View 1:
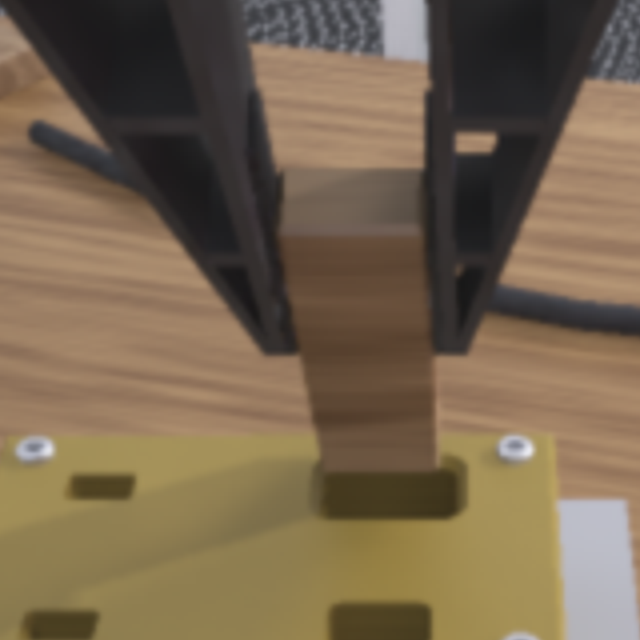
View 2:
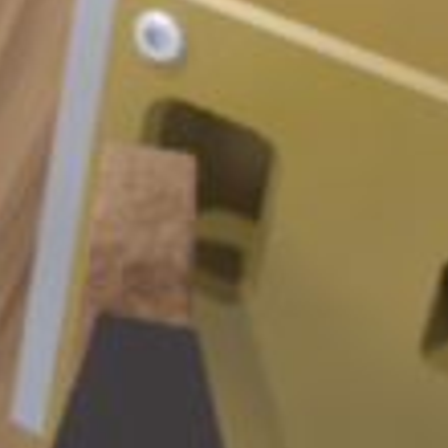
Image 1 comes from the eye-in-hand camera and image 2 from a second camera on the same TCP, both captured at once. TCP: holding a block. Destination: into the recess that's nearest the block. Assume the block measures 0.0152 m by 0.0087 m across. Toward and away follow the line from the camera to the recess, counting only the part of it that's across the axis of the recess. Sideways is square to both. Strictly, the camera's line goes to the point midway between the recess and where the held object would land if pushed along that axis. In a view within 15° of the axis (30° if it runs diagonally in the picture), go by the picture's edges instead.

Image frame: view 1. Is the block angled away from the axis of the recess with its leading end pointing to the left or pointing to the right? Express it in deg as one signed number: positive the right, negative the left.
2
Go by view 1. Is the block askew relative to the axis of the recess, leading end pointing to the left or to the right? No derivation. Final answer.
Right
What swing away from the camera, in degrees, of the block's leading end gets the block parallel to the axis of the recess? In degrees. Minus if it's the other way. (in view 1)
-21
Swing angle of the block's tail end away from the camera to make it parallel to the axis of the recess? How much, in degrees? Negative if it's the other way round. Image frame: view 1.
21
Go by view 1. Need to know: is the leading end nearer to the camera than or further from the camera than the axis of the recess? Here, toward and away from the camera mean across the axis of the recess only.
Further
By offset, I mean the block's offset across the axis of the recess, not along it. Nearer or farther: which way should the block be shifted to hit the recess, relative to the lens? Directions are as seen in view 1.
Nearer
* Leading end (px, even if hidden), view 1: (381,446)
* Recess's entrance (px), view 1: (388,486)
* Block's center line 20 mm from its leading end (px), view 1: (369,348)
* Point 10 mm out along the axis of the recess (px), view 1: (384,420)
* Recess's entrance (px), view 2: (200,202)
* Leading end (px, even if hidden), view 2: (140,206)
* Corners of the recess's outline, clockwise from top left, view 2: (161,102), (272,150), (239,300), (133,249)
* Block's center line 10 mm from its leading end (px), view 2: (132,288)
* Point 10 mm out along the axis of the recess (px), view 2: (157,271)
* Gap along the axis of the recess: 3 mm
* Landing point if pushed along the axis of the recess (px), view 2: (151,189)
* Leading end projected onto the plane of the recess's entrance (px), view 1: (382,463)
